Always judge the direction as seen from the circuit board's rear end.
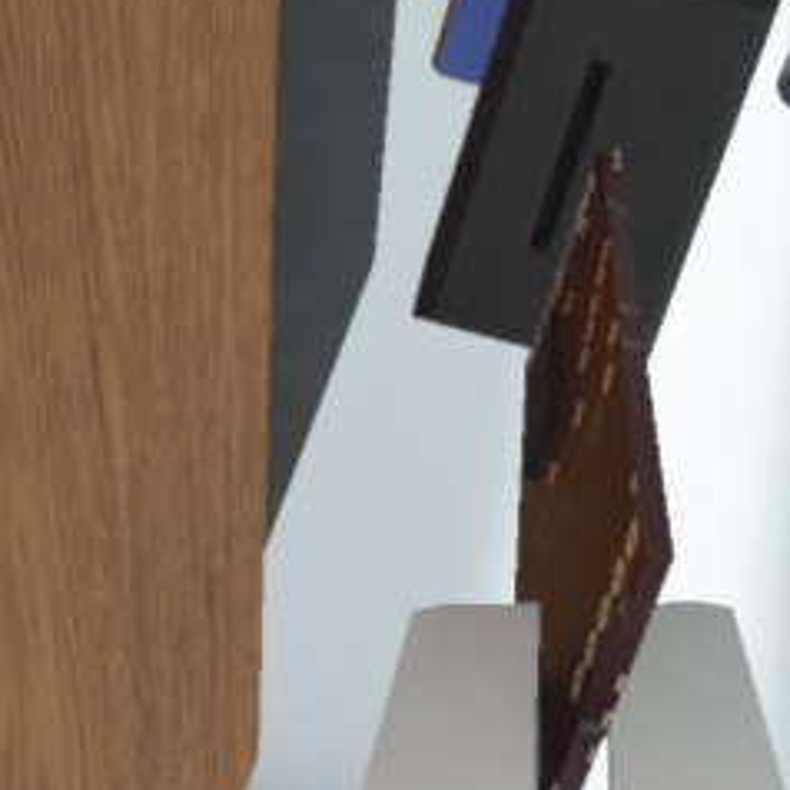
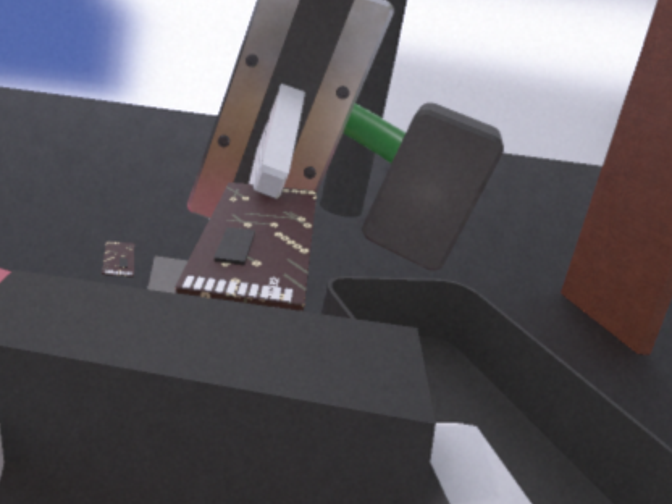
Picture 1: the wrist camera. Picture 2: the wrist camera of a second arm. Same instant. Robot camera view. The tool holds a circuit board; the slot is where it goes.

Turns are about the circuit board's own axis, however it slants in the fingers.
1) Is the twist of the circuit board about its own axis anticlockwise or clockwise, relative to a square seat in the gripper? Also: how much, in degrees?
clockwise, 18°
